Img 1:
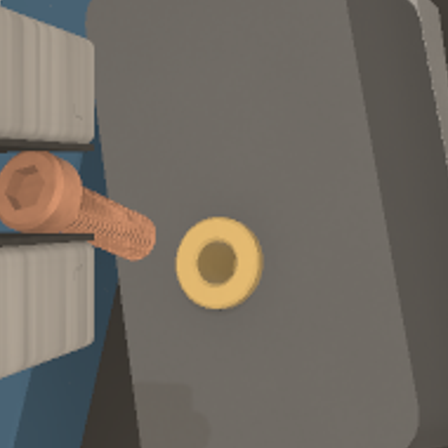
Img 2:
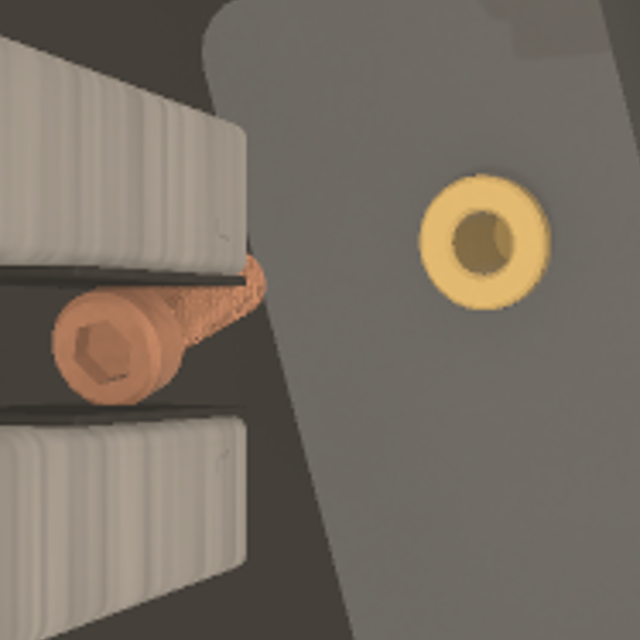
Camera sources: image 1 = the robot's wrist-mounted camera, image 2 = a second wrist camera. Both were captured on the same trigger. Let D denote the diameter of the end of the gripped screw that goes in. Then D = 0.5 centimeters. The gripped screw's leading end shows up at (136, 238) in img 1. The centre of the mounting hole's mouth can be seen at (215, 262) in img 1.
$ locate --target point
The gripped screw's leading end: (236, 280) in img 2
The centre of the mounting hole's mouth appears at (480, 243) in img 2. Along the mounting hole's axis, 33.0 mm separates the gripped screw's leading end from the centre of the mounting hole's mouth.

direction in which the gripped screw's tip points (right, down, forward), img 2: [0.32, -0.26, 0.91]
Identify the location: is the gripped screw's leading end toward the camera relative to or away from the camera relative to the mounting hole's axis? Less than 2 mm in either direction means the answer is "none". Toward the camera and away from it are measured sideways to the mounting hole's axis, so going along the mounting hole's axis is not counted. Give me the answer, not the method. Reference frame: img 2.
away
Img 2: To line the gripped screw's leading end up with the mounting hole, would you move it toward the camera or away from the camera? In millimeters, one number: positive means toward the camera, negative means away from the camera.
7
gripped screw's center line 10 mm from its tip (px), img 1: (84, 214)
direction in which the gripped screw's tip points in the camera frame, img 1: [0.44, 0.26, 0.86]
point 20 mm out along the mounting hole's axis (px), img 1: (140, 249)
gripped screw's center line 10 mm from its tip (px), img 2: (174, 314)
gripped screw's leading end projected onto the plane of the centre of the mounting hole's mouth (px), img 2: (408, 247)
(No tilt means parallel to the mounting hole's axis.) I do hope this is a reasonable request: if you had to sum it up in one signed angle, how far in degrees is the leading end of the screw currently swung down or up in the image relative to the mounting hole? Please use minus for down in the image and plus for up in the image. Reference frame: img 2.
+8.3°
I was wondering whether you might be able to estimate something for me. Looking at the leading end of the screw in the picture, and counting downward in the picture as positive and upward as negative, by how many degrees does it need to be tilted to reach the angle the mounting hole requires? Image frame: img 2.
+8.3°
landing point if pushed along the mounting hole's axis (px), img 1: (263, 262)
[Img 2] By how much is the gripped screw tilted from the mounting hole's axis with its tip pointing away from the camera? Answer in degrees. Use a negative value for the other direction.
0.8
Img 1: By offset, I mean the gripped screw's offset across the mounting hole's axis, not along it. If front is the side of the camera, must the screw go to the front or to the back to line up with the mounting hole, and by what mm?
To the back, 7 mm.
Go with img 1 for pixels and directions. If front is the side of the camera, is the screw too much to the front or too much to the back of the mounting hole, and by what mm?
Too much to the front, 7 mm.
